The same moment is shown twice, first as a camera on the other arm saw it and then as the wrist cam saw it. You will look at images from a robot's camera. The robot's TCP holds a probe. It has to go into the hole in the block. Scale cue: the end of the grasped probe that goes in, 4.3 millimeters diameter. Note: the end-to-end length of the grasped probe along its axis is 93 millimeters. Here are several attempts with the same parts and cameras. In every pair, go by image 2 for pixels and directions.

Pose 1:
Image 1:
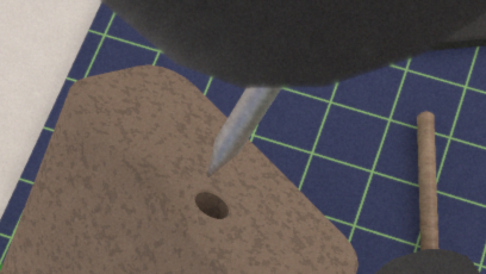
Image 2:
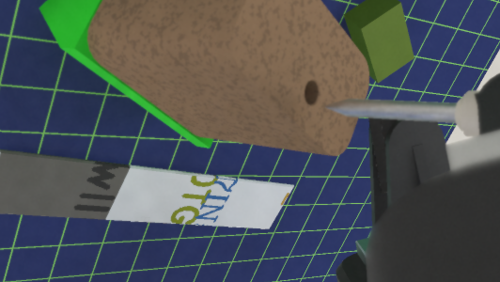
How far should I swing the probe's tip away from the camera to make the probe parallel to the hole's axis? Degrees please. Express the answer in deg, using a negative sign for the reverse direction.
+2
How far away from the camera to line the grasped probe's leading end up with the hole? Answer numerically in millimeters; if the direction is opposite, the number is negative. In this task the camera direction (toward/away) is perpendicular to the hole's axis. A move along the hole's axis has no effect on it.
+3.1
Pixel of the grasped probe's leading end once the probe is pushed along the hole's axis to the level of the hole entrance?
x=304, y=104
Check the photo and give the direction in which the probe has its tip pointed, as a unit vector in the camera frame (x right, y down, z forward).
[-0.83, -0.06, 0.55]
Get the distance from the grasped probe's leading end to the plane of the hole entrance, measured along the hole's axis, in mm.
6.5

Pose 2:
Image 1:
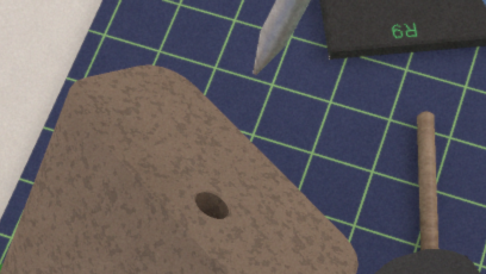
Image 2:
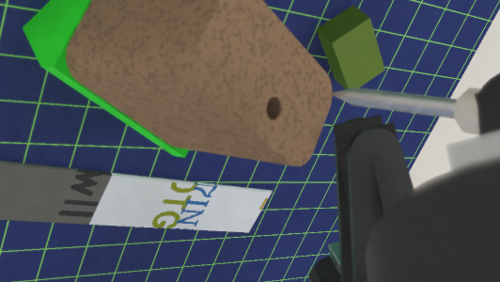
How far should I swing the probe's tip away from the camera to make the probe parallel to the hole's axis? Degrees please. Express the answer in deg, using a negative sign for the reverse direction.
-2
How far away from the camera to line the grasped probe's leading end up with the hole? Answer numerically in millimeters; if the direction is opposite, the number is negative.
+4.6
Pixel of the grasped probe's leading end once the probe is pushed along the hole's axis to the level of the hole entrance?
x=265, y=88
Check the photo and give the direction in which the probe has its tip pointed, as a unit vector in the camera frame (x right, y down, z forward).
[-0.79, -0.13, 0.60]
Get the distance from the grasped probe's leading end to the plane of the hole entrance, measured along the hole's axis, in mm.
21.2

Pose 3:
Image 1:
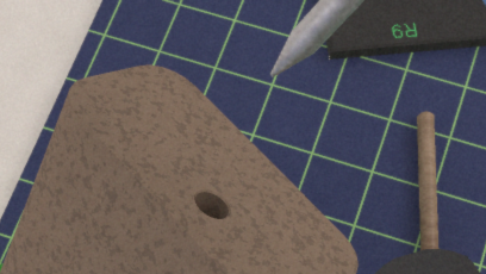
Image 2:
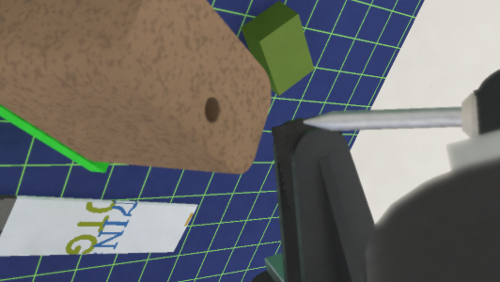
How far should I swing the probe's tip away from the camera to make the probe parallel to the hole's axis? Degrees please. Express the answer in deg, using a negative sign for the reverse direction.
+12
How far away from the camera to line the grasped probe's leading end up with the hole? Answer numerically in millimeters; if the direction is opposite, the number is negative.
+2.5
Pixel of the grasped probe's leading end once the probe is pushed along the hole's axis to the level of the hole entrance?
x=206, y=117
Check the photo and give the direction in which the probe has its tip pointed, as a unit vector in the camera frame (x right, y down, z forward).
[-0.97, 0.03, 0.24]
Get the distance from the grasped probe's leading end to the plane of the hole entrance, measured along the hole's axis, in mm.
25.9

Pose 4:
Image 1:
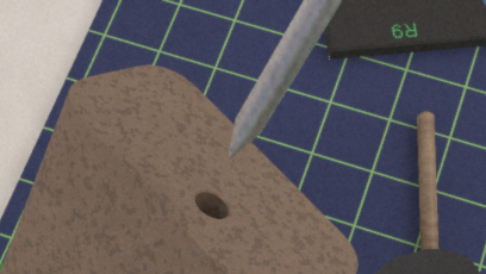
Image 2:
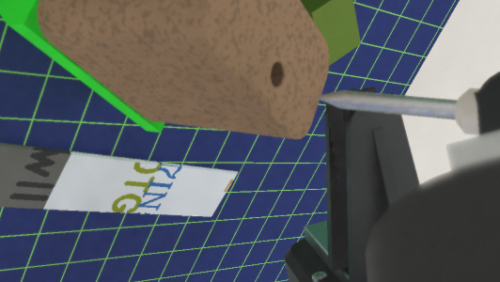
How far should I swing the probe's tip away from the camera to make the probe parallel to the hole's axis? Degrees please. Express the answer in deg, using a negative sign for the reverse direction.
0
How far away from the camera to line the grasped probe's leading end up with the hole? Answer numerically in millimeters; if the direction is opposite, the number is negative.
+1.9
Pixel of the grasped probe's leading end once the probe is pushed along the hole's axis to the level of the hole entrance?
x=272, y=93
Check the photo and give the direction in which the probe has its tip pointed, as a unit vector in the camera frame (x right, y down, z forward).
[-0.88, -0.11, 0.46]
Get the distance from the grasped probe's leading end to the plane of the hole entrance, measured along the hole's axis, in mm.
12.4

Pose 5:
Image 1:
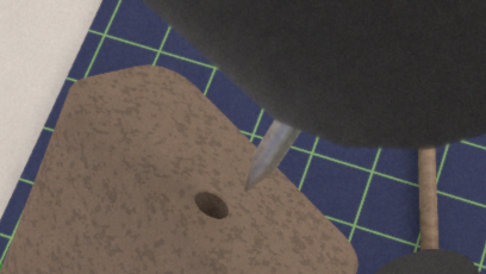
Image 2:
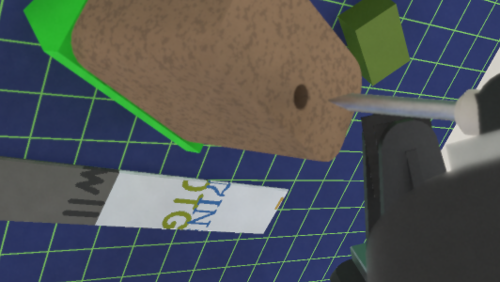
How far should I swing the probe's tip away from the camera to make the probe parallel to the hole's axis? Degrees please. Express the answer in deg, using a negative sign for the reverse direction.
0
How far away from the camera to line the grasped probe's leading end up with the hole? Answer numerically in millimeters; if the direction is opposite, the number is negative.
-3.4
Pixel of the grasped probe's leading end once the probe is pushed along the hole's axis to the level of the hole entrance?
x=310, y=98
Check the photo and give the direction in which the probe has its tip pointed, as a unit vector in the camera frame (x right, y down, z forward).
[-0.81, -0.10, 0.57]
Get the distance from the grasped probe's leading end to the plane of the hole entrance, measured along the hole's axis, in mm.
5.7

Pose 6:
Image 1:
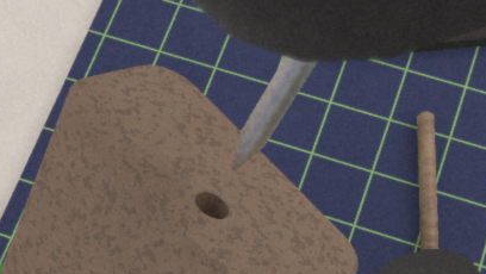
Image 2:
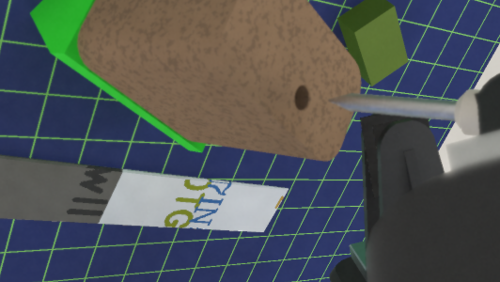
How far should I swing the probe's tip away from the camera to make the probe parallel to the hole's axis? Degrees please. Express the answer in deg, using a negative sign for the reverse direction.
0
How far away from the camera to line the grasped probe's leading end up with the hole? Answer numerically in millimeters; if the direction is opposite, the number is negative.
0.0
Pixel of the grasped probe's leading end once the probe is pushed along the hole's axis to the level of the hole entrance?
x=302, y=98
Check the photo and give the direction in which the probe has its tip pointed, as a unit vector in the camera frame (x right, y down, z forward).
[-0.81, -0.10, 0.57]
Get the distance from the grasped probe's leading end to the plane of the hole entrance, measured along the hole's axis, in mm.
7.9
